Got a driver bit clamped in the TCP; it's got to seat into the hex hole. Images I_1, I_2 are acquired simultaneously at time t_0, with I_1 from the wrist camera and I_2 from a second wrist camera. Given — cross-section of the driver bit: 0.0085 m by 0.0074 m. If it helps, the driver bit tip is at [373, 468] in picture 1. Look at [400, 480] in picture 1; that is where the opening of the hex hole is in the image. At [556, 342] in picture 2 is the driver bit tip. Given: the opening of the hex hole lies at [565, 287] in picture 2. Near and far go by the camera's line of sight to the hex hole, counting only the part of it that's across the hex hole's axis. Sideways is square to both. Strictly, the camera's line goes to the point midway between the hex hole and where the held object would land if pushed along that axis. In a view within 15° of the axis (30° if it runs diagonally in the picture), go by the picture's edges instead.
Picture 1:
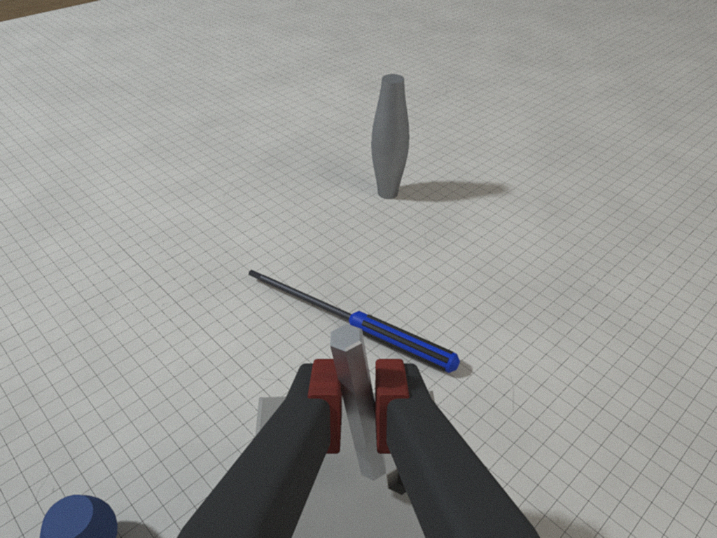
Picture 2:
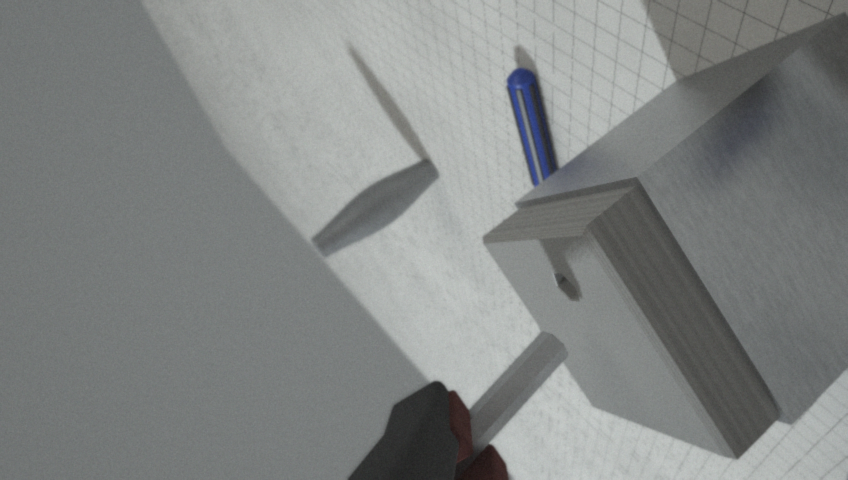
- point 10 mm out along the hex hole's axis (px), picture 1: [401, 464]
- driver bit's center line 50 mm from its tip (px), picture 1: [351, 364]
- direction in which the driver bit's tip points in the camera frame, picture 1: [0.12, 0.74, 0.66]
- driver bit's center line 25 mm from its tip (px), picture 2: [485, 418]
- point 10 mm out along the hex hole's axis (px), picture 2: [535, 311]
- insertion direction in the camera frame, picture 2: [0.78, -0.57, 0.27]
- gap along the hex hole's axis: 1.03 cm
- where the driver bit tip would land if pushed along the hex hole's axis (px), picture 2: [586, 316]
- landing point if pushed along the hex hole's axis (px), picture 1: [372, 485]

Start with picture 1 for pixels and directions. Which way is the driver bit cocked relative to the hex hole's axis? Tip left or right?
right

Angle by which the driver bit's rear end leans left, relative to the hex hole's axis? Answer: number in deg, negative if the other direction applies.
7

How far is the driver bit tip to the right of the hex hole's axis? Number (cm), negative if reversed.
-0.84

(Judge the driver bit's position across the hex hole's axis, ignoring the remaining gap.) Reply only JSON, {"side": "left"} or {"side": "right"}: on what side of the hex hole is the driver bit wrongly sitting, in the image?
{"side": "left"}

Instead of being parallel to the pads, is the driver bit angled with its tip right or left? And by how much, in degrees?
right, 7 degrees

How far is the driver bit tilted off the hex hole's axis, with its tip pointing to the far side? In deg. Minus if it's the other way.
1

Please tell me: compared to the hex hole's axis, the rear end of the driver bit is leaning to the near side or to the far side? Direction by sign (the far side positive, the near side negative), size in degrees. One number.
-1

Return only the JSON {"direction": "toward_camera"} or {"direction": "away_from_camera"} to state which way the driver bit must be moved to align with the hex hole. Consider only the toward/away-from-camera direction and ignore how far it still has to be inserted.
{"direction": "away_from_camera"}

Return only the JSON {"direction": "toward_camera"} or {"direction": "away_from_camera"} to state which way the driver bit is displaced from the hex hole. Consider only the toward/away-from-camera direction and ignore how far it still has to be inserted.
{"direction": "toward_camera"}
